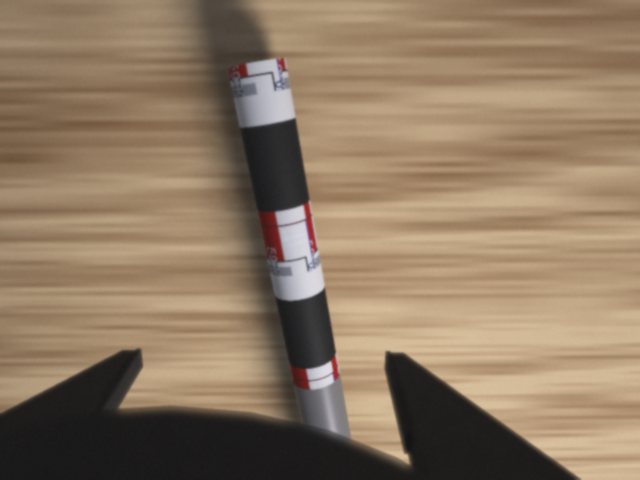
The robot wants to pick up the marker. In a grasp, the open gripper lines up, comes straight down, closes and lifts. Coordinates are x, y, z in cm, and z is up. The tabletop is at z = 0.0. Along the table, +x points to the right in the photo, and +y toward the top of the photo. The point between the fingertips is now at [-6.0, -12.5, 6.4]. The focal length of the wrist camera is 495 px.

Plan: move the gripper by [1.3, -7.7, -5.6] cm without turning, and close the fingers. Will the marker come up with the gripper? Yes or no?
Yes

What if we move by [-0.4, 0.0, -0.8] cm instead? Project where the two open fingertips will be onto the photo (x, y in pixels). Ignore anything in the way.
[134, 337] and [359, 339]

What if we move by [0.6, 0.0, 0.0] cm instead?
[174, 357] and [416, 359]

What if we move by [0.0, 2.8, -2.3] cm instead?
[161, 198] and [376, 200]

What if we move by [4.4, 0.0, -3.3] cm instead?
[350, 290] and [534, 292]

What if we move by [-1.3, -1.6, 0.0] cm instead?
[91, 421] and [322, 423]

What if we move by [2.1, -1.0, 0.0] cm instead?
[247, 398] and [481, 400]
